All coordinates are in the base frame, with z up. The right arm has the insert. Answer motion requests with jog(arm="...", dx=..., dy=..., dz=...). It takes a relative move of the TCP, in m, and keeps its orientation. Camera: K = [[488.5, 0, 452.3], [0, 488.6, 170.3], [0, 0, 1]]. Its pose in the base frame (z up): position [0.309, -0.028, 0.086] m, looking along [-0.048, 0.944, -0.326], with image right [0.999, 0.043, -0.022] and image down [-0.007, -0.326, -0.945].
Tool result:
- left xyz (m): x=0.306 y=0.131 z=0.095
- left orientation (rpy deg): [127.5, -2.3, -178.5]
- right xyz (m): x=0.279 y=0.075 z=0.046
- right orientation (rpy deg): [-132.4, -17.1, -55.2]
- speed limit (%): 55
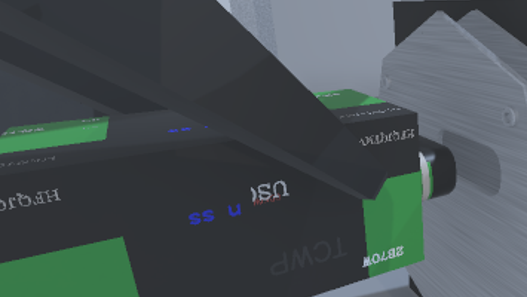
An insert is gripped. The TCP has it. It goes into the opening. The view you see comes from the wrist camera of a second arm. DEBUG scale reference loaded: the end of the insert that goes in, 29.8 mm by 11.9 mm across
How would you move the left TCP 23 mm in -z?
jog(arm="left", dx=0.000, dy=0.000, dz=-0.023)
